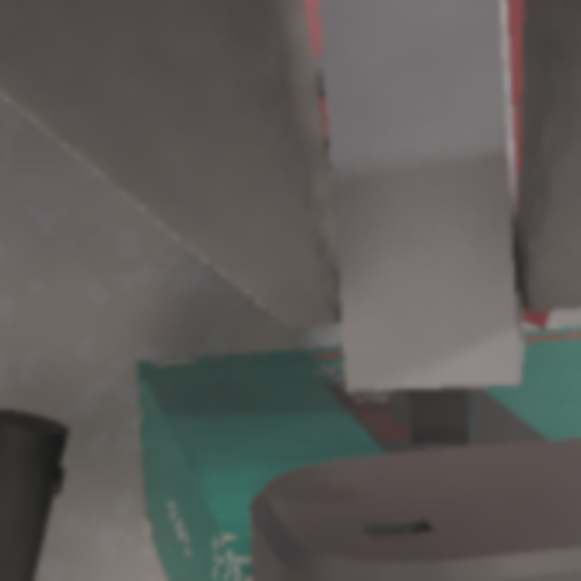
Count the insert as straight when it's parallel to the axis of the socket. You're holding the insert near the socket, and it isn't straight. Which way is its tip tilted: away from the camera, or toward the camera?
away
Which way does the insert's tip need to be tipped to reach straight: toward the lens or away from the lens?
Toward the lens, by 4.2°.
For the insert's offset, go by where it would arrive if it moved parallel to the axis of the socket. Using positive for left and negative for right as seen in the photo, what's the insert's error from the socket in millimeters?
-3 mm
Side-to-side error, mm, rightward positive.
3 mm
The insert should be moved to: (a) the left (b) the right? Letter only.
a
